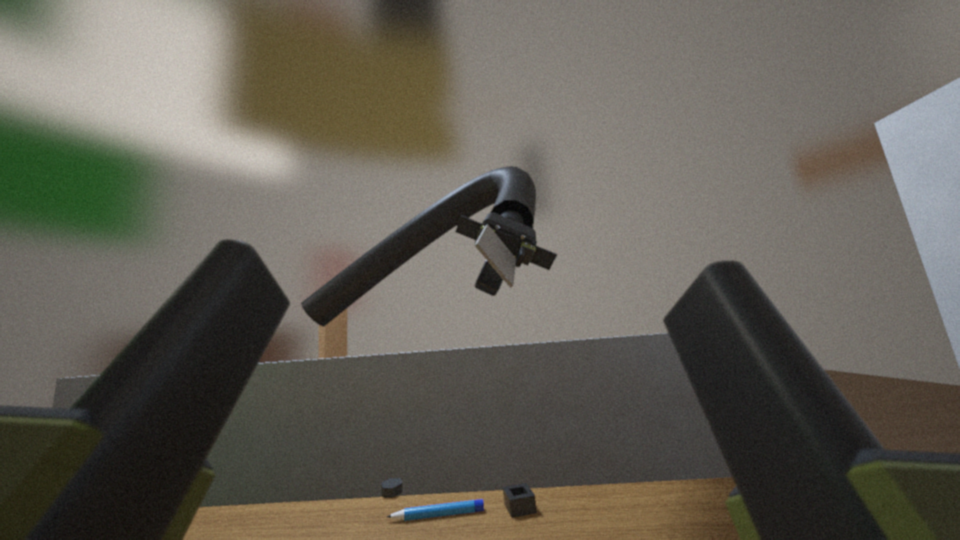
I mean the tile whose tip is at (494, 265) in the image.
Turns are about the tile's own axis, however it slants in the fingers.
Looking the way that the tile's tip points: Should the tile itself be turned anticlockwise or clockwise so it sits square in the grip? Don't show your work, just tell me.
clockwise
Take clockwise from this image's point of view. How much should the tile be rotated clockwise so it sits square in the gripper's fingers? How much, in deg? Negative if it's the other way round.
-29
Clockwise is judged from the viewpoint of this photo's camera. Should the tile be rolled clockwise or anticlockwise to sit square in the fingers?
anticlockwise
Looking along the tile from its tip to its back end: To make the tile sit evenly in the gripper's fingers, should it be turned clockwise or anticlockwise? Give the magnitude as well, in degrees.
anticlockwise, 29°
